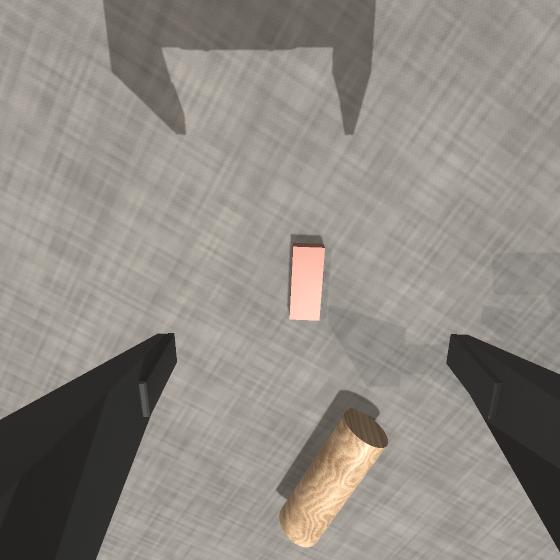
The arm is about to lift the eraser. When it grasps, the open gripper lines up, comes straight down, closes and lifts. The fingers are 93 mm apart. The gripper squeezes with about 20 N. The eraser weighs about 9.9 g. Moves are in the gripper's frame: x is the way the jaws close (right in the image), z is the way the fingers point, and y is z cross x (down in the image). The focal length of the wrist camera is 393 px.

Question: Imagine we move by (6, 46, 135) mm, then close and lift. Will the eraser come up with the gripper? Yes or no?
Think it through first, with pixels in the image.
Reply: Open fingertips: (239, 313) and (371, 314)
Their height above the table: 7 mm
Way in: clear.
The fingers overlap it by 5 mm from their tips.
Width at the pads: 20 mm
Once gripped, the pads press on it head-on.
Weight: about 9.9 g
Center of mass: (306, 282), 23 mm horizontally from the middle of where it's gripped
The pads can hold that.
Answer: Yes
